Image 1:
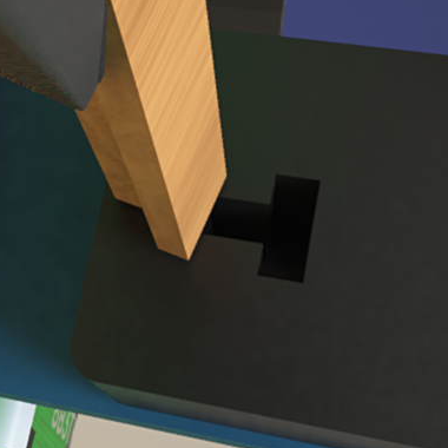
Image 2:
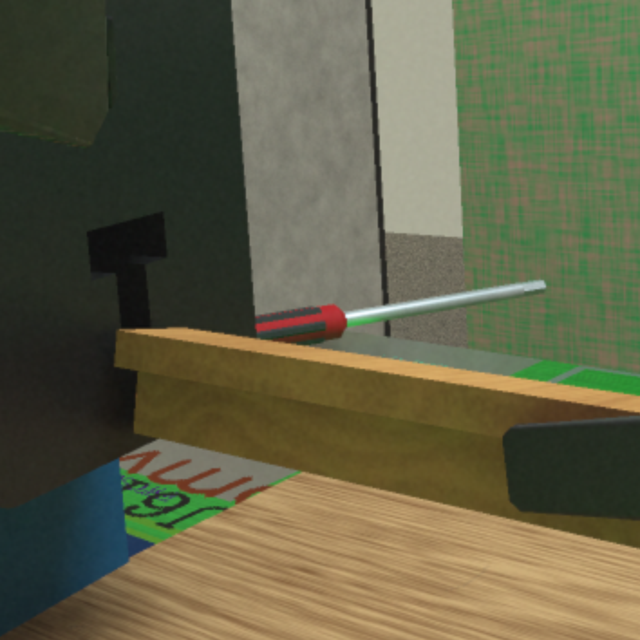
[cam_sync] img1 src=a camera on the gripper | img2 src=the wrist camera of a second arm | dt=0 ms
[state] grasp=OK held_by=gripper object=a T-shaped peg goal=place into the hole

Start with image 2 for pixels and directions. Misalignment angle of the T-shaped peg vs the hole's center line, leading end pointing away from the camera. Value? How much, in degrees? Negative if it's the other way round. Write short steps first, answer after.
Leading end at (146, 379)
50 mm back along its center line: (405, 429)
If it were straight, that would be at (408, 418)
The difference has a component of 2.2 px towards the camera
At about 3.29 px/mm, that's 2.2 / 3.29 = 0.7 mm
Its tail end leans asin(0.7 / 50) = 1° that way, so its leading end points away from the camera
Answer: +1
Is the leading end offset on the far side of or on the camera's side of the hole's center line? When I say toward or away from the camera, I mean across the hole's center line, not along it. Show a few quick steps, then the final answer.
Image 2: leading end at (146, 379), hole at (131, 278)
Image 1: leading end at (164, 201), hole at (257, 222)
Let g be the gap along the axis, d the offset away from image 2's camera, and s the offset downward in image 2
s ≈ 16.9 mm
In image 2 it looks 3.8 mm out along the axis: 0.76 g + 0.65 d - 0.03 s = 3.8
In image 1 it looks 3.4 mm out along the axis: 0.29 g - 0.86 d + 0.42 s = 3.4
Solving: g = 1.5 mm, d = 4.8 mm
Answer: far side
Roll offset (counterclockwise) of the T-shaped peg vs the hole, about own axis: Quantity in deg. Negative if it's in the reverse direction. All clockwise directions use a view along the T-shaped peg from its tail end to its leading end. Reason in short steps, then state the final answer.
Across its leading end, its midline runs from (142, 428) to (149, 331)
Matched to the hole, that would run from (149, 426) to (142, 332)
So it's rolled about 13° clockwise
Answer: -13
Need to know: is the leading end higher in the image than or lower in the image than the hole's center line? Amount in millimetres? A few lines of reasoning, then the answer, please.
Leading end at (146, 379), hole at (131, 278)
Gap along the axis ≈ 1.7 mm
Pushed straight in, it lands at (138, 378)
Its miss has a component of 99.1 px down in the image
Scale that way ≈ 5.85 px/mm
Offset = 99.1 / 5.85 = 16.9 mm
Answer: lower, 16.9 mm
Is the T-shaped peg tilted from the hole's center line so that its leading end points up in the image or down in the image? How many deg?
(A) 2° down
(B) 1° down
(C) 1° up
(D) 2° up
D
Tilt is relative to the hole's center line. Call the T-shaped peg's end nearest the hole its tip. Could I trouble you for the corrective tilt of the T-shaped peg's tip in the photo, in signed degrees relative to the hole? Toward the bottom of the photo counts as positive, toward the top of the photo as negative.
+2°
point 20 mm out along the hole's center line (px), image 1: (258, 187)
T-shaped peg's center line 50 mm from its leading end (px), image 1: (124, 78)
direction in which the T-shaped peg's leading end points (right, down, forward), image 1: [0.19, 0.28, 0.94]
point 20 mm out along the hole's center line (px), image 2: (226, 285)
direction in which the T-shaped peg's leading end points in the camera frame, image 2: [-0.74, -0.08, 0.66]
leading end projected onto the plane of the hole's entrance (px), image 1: (164, 204)
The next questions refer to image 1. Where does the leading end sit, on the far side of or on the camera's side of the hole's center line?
far side
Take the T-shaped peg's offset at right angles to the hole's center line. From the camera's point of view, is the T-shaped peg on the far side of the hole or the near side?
The far side
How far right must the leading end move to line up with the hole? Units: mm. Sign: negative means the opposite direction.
+16.6
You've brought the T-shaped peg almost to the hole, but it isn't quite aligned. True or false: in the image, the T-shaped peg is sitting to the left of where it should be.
True
